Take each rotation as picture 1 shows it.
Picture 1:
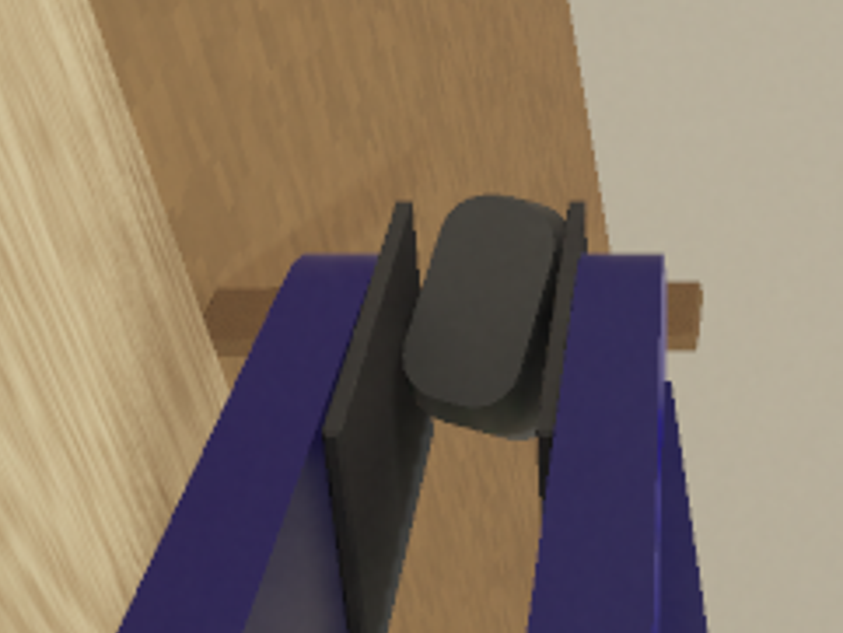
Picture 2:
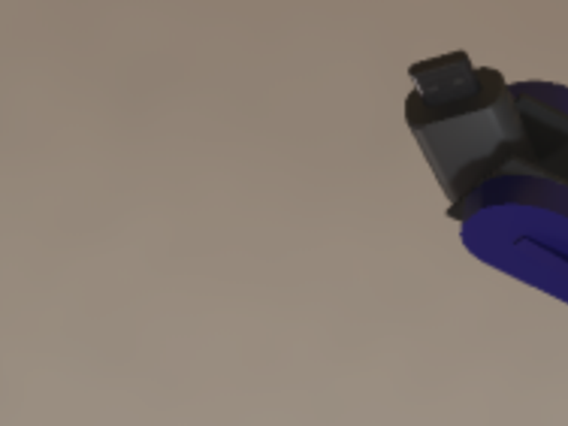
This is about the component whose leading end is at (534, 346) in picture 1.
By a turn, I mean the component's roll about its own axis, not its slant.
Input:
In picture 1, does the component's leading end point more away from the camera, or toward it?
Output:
Away

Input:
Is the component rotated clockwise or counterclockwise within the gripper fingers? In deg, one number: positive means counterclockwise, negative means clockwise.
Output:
-15
